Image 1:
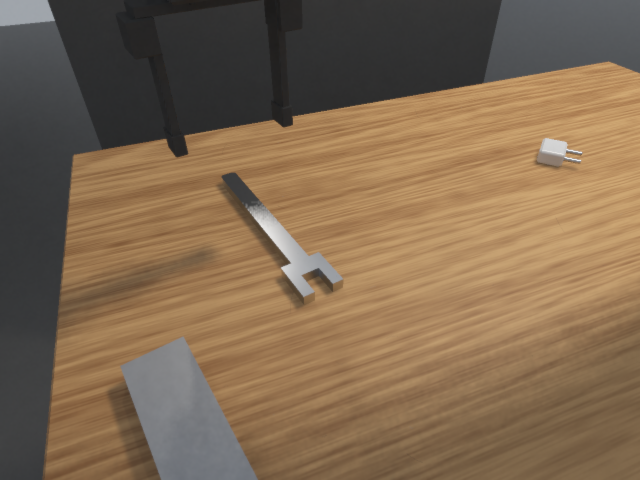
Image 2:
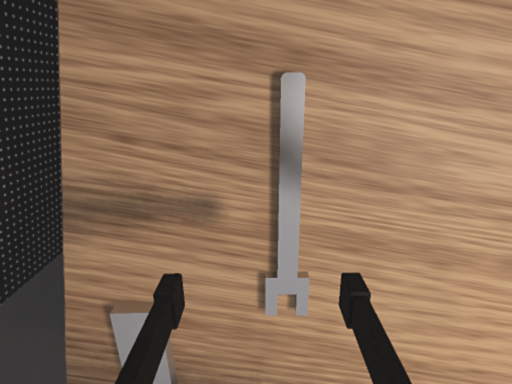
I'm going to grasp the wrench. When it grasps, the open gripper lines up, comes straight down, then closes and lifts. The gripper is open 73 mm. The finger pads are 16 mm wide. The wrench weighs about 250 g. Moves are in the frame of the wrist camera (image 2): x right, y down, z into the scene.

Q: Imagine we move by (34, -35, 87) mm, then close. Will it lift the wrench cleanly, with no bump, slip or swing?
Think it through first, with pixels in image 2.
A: Open fingertips: (255, 206) and (353, 205)
Their height above the table: 6 mm
Way in: clear.
The fingers overlap it by 3 mm from their tips.
Width at the pads: 15 mm
Once gripped, the pads press on it head-on.
Weight: about 250 g
Center of mass: (288, 218), 11 mm horizontally from the middle of where it's gripped
The pads can hold that.
Answer: Yes.
